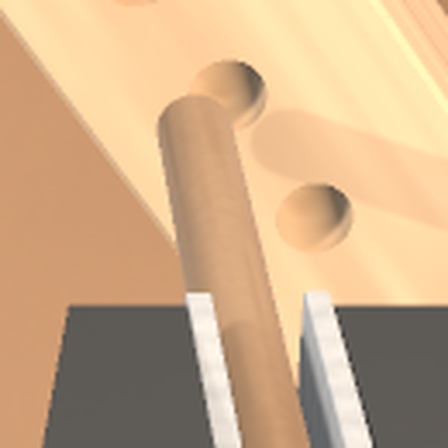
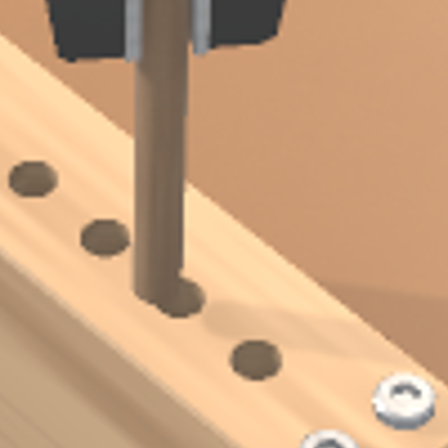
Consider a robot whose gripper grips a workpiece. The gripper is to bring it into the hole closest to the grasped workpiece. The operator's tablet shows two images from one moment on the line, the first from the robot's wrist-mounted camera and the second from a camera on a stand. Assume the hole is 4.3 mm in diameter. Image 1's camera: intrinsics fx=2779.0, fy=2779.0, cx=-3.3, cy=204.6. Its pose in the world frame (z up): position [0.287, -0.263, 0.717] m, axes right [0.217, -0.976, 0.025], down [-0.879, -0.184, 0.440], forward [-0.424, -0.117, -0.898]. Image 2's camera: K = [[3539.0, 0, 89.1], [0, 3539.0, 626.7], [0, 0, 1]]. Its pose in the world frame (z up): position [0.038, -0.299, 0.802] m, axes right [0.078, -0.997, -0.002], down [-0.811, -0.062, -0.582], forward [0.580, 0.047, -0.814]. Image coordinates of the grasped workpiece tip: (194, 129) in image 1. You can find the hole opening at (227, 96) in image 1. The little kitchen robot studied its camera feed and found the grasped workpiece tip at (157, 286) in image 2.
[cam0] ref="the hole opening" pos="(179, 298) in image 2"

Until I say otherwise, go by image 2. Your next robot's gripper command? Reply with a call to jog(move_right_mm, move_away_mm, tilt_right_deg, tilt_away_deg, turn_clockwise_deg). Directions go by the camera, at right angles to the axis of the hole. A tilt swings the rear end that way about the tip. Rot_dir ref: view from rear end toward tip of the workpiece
jog(1.9, 1.0, 0, 0, 0)
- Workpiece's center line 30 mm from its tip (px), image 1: (254, 411)
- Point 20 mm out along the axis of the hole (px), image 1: (268, 264)
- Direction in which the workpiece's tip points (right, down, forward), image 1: [-0.02, -0.44, 0.90]
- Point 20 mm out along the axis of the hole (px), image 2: (184, 130)
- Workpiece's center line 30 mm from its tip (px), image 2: (162, 23)
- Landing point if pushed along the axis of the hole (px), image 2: (156, 307)
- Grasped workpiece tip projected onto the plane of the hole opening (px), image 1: (190, 109)
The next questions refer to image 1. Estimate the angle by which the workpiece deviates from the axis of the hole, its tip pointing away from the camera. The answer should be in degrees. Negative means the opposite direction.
0
